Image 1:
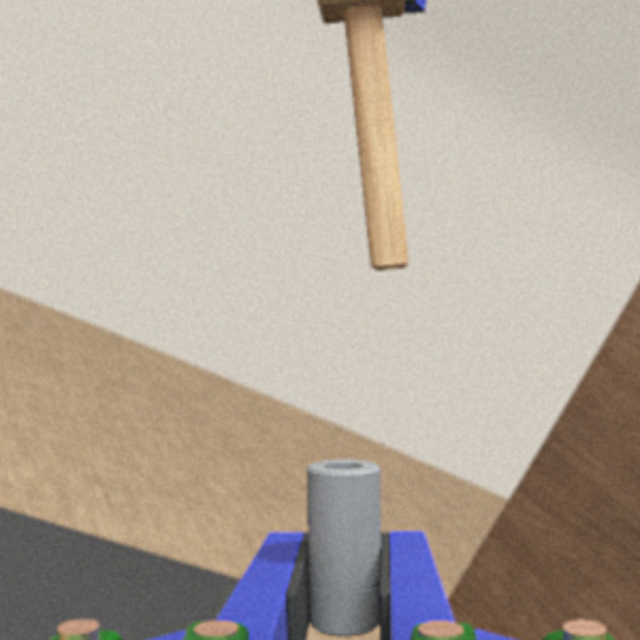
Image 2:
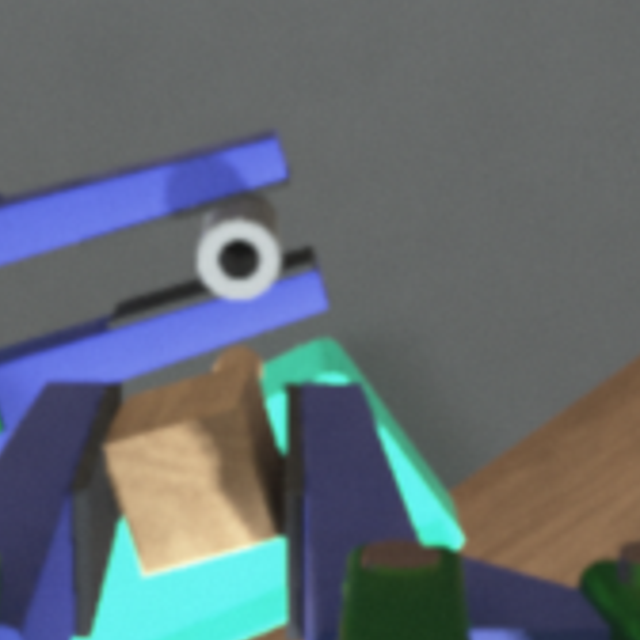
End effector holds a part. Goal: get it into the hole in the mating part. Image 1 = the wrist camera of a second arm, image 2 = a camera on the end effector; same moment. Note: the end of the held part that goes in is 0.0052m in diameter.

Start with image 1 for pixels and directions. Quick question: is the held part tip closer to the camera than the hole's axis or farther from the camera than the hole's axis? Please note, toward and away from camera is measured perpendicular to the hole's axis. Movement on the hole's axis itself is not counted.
closer
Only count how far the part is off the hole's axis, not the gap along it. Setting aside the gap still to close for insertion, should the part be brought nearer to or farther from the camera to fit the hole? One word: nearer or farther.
farther
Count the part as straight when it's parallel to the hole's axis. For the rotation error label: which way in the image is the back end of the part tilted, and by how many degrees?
Left, 6°
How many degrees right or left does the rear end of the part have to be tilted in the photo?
6° right.
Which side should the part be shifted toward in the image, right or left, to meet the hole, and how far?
Left, 7 mm
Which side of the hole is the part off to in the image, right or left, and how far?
Right, 7 mm
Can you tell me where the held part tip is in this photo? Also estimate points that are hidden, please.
[390, 269]
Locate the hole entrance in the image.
[343, 465]
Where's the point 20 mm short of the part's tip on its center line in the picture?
[375, 127]
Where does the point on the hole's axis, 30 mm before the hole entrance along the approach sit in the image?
[342, 252]
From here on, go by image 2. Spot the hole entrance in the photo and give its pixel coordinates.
[239, 259]
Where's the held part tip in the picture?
[239, 368]
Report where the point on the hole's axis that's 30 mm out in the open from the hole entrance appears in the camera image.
[233, 314]
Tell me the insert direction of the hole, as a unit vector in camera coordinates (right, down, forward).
[-0.02, -0.29, 0.96]
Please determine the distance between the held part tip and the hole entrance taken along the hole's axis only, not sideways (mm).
28
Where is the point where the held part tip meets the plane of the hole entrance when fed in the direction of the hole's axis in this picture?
[244, 311]
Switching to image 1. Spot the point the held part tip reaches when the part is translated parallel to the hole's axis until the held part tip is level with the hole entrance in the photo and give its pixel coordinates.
[390, 467]
